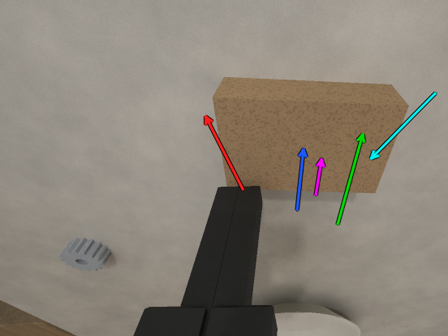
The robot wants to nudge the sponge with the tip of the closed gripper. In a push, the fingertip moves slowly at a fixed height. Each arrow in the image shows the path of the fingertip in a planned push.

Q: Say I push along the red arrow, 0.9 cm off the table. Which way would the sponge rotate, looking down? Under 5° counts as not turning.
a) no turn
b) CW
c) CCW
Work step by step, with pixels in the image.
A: The push goes from (242, 189) to (205, 116).
In the image, it goes mostly up.
The center of mass is at (305, 139). Projected to the push's height, it's at (304, 135).
The push's line passes left of the center of mass.
Pushing up, left of the center of mass, turns it clockwise.
Answer: b
